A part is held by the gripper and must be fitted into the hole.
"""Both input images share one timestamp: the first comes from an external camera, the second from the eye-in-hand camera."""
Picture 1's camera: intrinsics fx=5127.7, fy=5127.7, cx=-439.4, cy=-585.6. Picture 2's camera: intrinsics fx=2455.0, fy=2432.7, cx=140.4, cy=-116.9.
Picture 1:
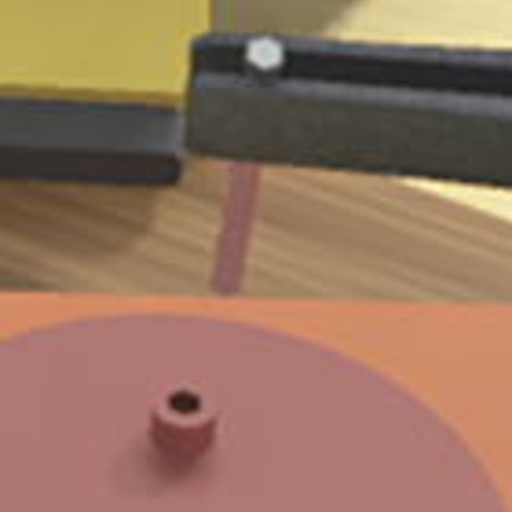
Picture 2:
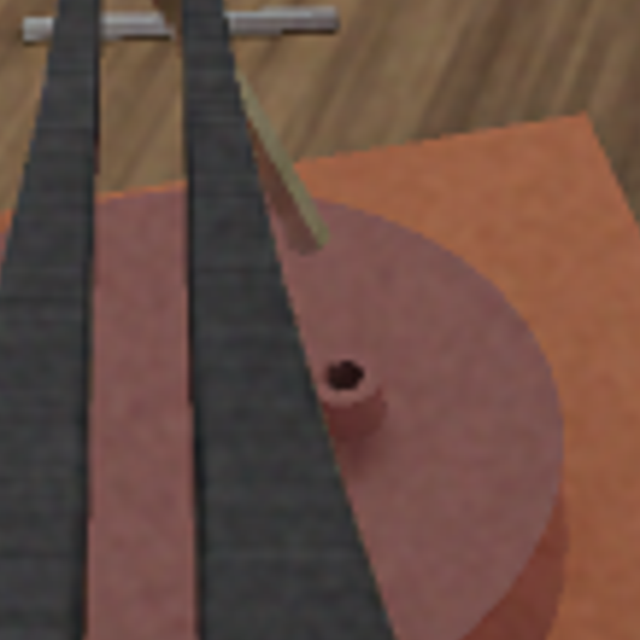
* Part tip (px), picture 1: [225, 283]
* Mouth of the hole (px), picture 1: [184, 402]
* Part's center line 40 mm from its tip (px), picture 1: [264, 60]
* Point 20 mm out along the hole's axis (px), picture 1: [195, 253]
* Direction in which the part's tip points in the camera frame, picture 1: [0.01, 0.65, 0.76]
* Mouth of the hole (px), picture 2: [342, 376]
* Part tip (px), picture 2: [311, 242]
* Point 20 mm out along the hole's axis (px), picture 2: [323, 192]
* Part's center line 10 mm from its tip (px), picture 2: [263, 155]
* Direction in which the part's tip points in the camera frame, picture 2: [0.41, 0.75, 0.52]
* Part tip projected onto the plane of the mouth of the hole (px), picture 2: [329, 403]
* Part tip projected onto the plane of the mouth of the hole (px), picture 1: [214, 415]

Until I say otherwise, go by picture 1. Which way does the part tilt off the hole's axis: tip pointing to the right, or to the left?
Left

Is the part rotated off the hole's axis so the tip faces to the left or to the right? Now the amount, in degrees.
Left, 3°

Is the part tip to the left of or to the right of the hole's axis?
Right

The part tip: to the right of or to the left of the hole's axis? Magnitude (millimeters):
Right, 3.1 mm

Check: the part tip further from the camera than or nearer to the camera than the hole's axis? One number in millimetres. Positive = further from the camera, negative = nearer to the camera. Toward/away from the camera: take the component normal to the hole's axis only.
-1.4

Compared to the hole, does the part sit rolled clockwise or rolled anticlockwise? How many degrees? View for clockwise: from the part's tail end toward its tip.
Hard to tell from this view: probably between 32° clockwise and 2° anticlockwise. I'd look again from closer, or from another side.

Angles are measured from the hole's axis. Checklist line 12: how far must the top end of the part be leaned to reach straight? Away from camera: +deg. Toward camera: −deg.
17°

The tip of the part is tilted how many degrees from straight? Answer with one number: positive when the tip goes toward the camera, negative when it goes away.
-17°

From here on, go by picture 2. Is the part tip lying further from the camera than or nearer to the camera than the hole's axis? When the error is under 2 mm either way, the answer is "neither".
Nearer

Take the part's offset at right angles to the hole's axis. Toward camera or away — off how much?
3.1 mm toward the camera.
